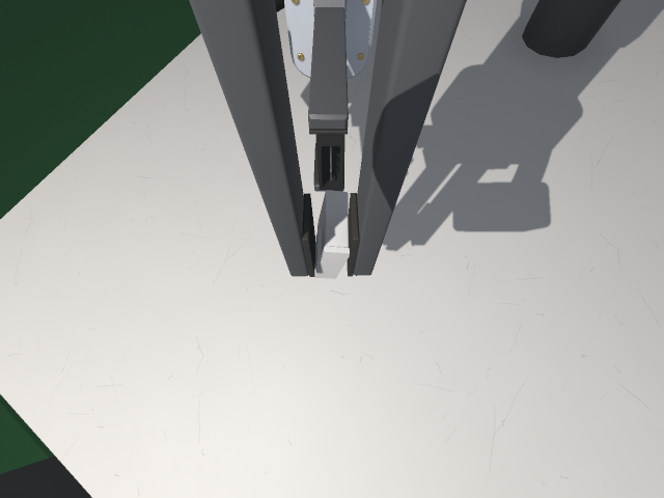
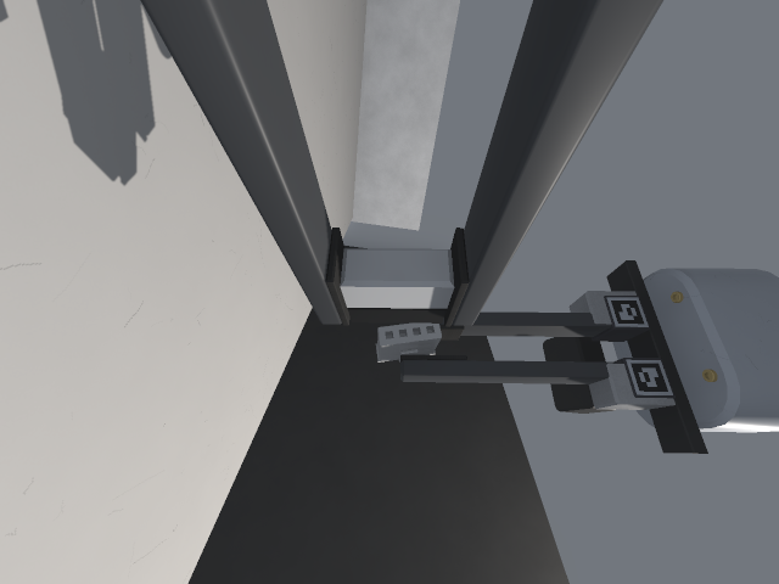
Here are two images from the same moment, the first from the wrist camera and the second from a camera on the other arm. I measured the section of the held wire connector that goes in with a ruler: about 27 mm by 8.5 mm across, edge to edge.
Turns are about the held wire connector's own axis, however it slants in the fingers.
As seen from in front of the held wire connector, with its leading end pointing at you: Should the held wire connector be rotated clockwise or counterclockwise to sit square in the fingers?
Clockwise
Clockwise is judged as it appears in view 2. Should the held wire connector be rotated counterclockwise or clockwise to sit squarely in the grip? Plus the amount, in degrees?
Clockwise, 10 degrees
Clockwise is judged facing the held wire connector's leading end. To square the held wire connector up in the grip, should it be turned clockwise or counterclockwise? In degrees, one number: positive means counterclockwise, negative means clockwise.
-10
